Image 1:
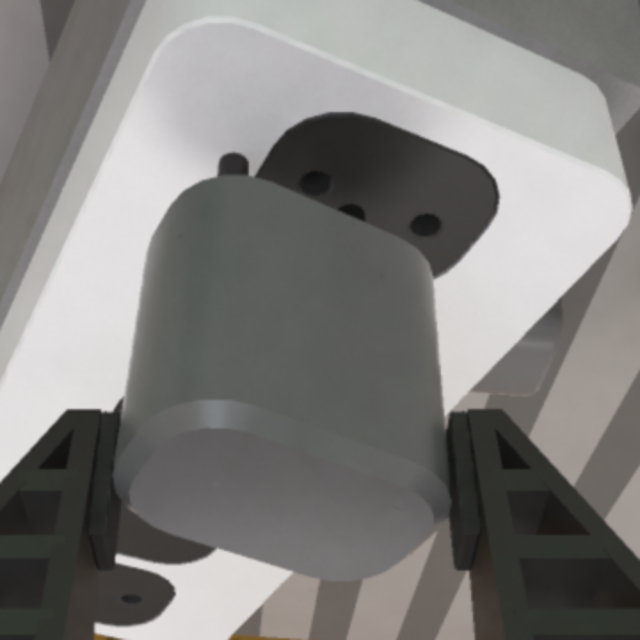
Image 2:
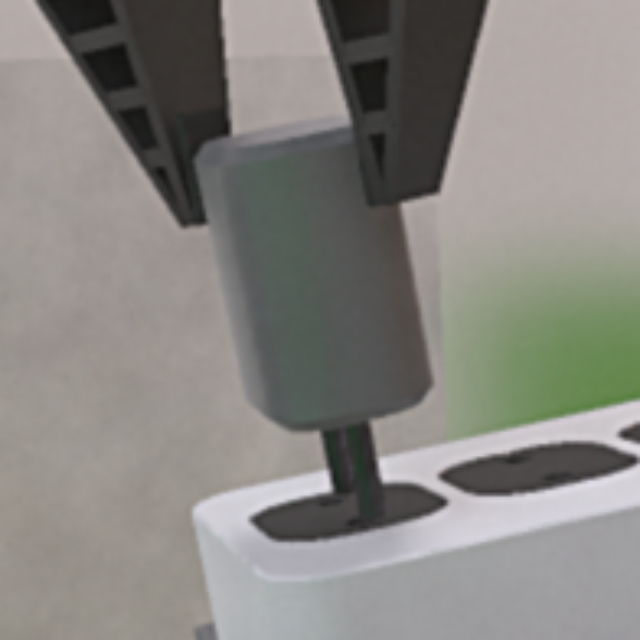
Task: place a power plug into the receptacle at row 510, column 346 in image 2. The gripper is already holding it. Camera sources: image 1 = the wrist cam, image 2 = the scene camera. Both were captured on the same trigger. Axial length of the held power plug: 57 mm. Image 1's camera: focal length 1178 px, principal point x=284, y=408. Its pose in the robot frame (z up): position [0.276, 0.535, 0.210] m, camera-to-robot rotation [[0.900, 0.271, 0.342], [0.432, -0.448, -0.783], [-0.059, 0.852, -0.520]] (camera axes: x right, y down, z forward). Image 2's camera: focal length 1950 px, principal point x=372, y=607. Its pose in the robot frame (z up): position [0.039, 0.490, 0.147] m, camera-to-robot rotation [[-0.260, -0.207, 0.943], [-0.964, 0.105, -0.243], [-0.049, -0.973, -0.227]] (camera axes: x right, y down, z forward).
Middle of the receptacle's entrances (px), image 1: x=371, y=206
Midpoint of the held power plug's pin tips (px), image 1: x=293, y=188
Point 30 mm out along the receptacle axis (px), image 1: x=380, y=358
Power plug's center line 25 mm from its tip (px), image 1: x=289, y=310
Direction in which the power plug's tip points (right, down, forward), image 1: [0.03, -0.76, 0.65]
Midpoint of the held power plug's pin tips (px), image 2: x=359, y=503
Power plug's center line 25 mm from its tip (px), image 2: x=328, y=345
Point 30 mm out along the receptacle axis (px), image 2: x=313, y=326
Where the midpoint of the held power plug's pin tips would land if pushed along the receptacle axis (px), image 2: x=363, y=525
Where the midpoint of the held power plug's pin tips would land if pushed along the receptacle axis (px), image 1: x=293, y=172
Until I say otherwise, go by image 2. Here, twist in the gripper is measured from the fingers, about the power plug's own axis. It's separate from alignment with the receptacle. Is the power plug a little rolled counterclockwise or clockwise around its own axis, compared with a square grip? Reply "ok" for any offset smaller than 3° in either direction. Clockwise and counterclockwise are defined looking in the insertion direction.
Clockwise
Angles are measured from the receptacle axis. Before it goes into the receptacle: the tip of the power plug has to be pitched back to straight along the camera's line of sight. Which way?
Toward the lens
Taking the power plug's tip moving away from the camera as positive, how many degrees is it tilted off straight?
3°
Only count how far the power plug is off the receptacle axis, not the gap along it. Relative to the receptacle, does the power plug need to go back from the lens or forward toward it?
Back from the lens, 13.3 mm.
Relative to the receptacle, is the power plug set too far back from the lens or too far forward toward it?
Too far forward toward the lens, 13.3 mm.
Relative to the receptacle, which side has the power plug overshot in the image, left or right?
Right
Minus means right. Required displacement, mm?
2.2 mm
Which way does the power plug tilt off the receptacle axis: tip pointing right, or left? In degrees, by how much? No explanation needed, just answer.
1° right
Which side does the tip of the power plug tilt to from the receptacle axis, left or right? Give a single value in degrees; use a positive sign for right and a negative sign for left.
1
